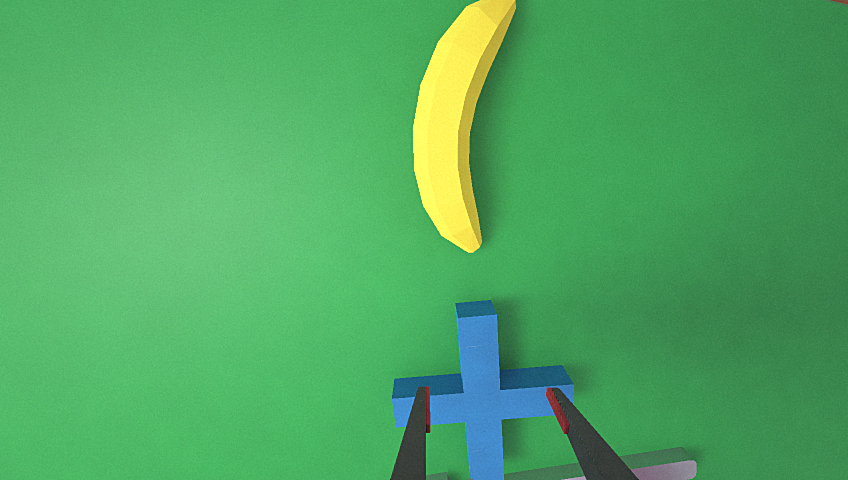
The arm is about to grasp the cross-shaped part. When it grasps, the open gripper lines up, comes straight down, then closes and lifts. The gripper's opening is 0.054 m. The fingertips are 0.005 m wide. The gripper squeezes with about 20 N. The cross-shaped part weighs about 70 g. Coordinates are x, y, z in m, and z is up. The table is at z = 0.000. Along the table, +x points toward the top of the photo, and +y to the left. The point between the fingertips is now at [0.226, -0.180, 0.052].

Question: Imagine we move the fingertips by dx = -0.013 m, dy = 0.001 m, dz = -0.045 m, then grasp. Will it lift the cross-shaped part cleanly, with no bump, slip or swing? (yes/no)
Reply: yes
